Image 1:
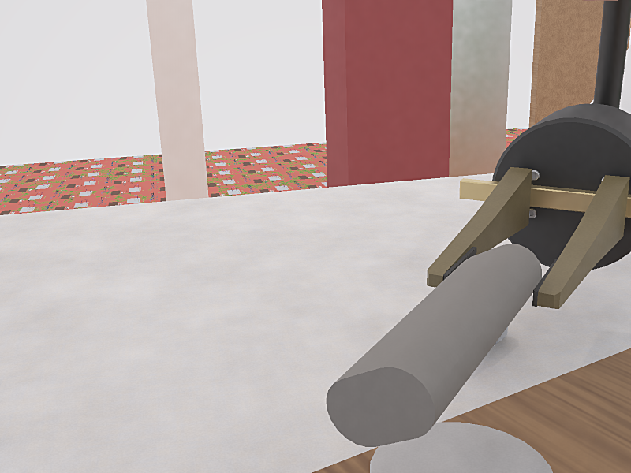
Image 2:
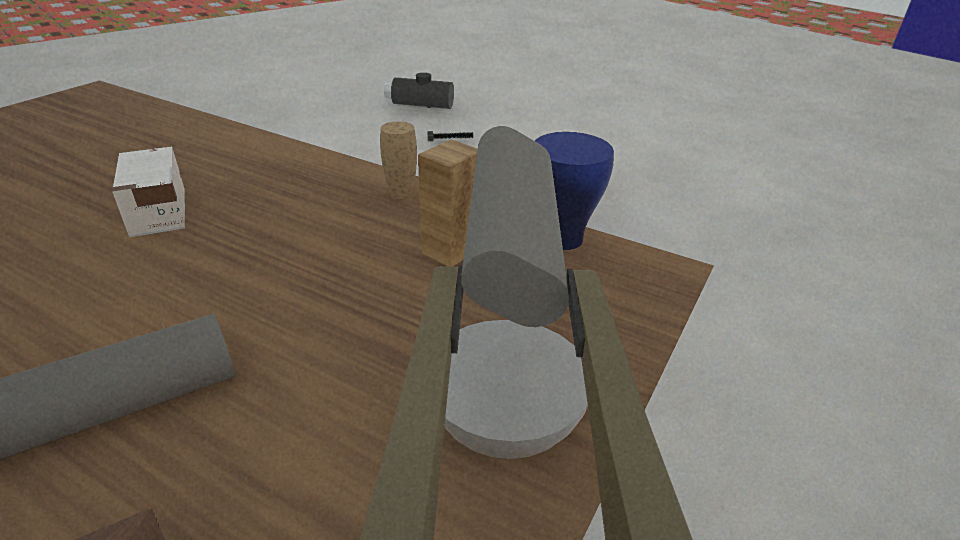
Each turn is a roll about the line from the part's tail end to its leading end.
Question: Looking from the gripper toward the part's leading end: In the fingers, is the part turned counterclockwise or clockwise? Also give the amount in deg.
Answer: 29 deg clockwise
